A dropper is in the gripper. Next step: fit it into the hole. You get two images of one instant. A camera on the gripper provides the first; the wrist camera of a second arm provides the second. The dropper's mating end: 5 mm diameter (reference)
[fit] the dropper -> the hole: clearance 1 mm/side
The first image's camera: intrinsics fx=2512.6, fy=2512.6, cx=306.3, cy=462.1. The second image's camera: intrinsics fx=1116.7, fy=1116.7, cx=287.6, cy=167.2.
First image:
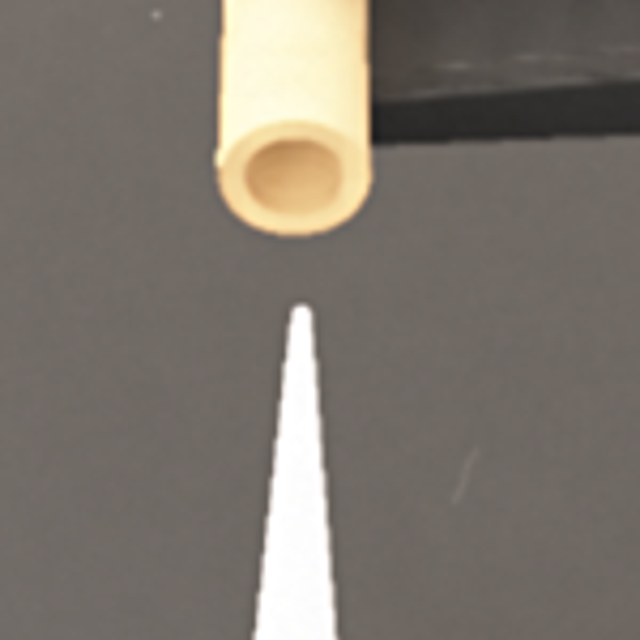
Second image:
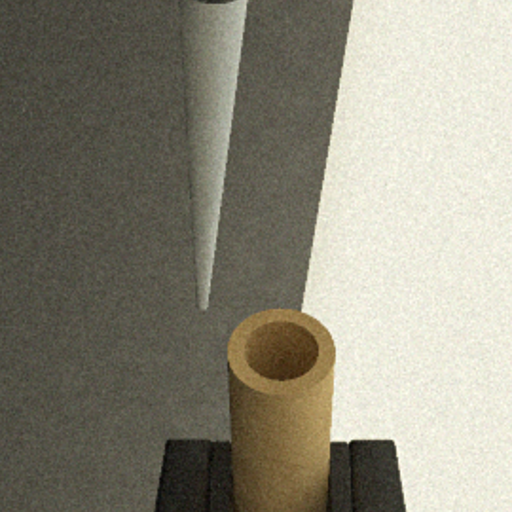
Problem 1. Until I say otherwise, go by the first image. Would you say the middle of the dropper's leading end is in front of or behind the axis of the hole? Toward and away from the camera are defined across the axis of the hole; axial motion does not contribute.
Behind
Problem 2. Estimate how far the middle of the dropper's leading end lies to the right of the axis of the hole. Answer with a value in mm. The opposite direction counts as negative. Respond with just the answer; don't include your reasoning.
0.6
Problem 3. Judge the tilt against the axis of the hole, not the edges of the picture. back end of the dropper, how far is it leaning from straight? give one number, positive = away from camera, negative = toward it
-4°
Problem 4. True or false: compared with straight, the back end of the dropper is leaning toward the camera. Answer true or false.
true
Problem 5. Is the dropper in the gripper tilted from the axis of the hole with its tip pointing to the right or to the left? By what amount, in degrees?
Right, 1 deg
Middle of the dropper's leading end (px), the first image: (301, 314)
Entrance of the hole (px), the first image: (294, 177)
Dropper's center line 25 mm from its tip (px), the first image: (297, 570)
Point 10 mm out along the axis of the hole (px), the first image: (293, 275)
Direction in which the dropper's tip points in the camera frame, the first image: [0.01, -0.68, 0.73]
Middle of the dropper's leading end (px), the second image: (201, 306)
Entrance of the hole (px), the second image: (281, 350)
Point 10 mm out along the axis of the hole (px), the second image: (281, 279)
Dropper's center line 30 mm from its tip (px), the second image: (211, 39)
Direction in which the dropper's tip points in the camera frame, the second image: [-0.08, 0.74, 0.67]
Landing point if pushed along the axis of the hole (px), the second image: (204, 347)
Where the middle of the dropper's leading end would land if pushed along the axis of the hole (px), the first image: (301, 255)
